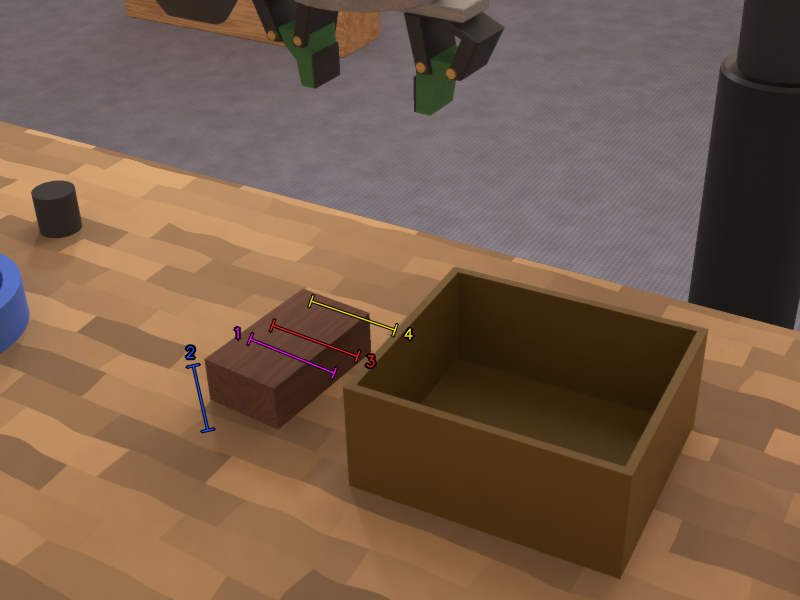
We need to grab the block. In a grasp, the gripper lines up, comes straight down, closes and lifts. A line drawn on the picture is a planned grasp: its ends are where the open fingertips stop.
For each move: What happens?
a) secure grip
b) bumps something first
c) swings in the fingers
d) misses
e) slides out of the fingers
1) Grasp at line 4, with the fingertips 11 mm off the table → b
